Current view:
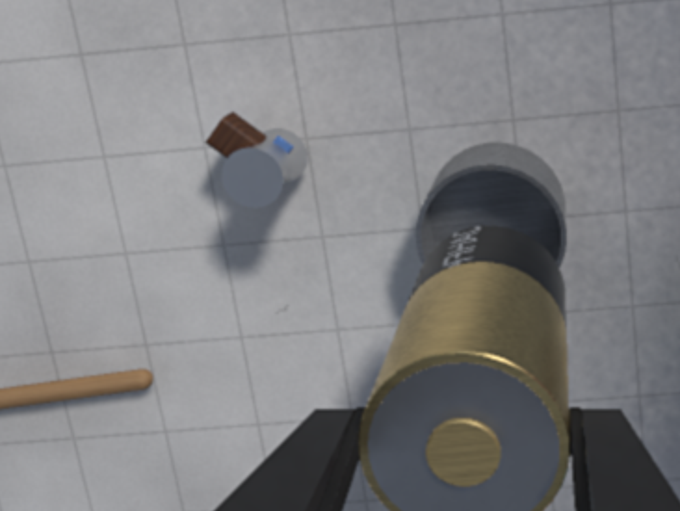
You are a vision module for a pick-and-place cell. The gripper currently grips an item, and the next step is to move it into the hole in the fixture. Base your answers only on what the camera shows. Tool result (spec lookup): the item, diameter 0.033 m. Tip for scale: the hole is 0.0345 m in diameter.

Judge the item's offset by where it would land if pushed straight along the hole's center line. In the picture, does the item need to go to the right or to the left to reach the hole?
It needs to go to the left.
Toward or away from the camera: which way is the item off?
Away from the camera
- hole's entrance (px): [491, 238]
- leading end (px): [490, 296]
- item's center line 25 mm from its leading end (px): [481, 346]
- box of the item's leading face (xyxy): [416, 225, 565, 364]
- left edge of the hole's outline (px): [421, 224]
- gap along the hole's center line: 25 mm
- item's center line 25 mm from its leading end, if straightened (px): [481, 346]
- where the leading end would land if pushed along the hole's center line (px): [497, 257]
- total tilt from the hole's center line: 0°
